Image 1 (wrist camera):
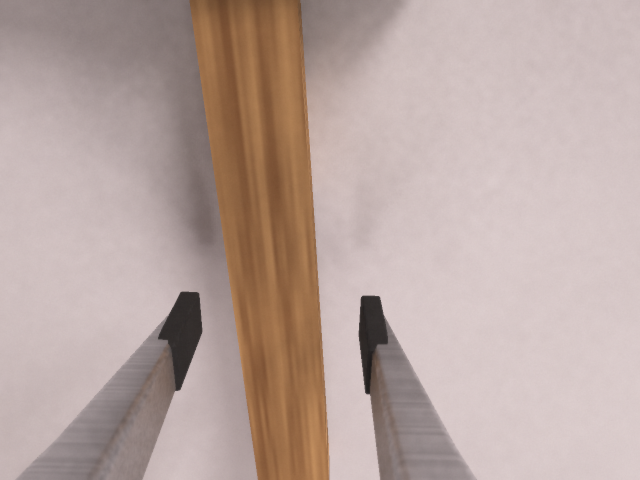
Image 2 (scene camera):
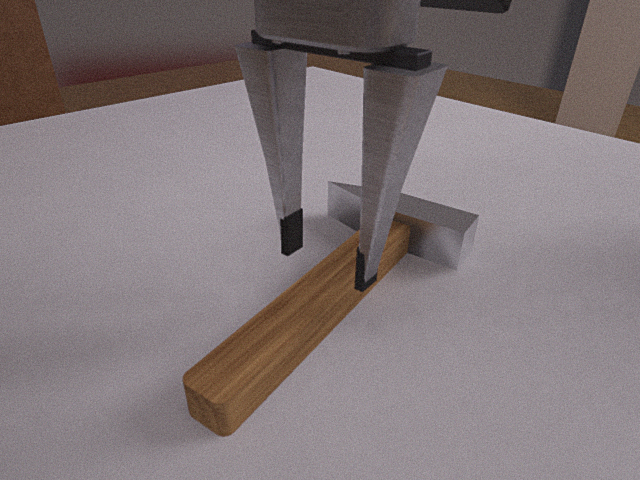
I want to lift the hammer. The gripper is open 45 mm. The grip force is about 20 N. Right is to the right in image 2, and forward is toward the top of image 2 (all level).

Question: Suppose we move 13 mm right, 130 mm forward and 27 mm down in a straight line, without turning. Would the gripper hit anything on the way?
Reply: Yes
